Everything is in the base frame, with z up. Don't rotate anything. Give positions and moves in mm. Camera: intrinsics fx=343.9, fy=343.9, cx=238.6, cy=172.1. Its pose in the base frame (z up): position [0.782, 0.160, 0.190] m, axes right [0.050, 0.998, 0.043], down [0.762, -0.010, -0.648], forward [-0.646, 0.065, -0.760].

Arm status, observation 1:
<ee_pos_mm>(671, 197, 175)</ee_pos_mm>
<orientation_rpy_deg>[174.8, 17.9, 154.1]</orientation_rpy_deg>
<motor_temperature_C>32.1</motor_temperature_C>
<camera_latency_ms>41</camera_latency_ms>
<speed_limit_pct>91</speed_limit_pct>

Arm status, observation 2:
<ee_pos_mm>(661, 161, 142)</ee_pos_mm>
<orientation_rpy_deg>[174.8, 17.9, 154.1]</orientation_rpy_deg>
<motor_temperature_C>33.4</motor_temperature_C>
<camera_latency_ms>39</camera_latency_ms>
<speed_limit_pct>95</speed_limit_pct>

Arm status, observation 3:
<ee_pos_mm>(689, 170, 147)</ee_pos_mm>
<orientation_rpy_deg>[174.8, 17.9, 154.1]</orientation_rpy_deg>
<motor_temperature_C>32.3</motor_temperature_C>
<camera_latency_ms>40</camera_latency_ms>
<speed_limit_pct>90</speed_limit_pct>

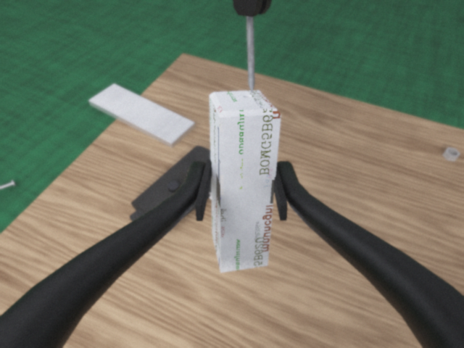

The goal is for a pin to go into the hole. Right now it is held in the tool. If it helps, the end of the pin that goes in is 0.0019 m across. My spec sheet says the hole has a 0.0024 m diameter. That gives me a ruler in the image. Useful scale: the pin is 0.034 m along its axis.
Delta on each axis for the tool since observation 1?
(18, -27, -28)
